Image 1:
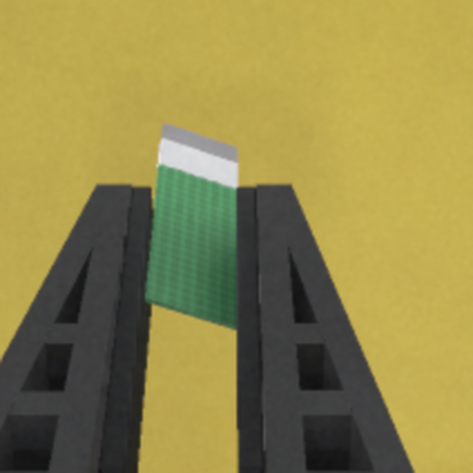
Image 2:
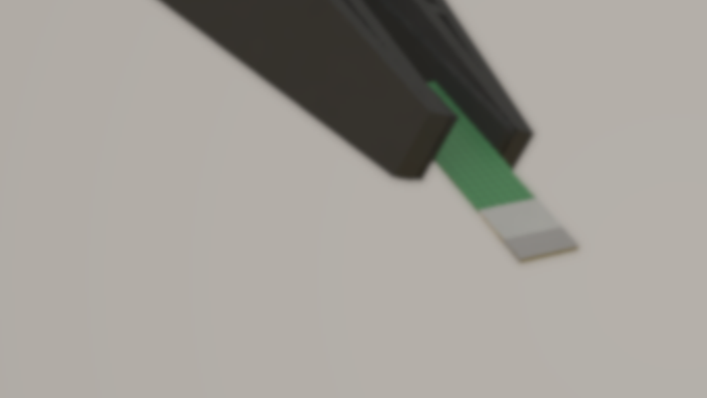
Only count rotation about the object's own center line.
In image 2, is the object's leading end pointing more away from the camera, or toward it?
Toward
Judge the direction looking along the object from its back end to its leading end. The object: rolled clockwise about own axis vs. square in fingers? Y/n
Yes
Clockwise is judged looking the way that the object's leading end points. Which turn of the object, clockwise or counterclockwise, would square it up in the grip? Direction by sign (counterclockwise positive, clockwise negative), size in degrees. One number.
21
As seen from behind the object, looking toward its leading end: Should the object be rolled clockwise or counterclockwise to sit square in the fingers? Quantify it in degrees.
Counterclockwise, 21°
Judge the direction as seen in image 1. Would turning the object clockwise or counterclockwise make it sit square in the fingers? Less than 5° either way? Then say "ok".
Counterclockwise
